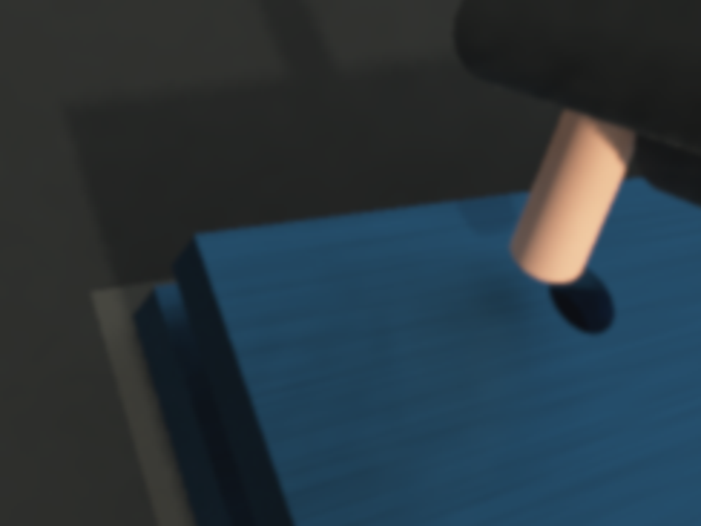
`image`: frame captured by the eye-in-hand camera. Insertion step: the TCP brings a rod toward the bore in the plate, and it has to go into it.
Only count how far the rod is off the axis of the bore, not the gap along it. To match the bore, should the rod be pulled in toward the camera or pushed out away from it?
Pushed out

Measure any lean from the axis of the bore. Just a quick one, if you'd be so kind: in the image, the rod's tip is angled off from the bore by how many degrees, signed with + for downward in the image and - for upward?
+19°

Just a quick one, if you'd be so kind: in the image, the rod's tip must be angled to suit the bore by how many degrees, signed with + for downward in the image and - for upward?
-19°
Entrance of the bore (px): (581, 297)
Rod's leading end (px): (544, 260)
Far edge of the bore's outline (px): (600, 278)
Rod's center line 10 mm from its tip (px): (580, 175)
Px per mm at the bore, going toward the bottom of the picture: 10.2
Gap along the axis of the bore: 4 mm
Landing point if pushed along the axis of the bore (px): (523, 281)
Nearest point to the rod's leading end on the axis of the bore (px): (603, 277)
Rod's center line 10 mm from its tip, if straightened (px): (604, 199)
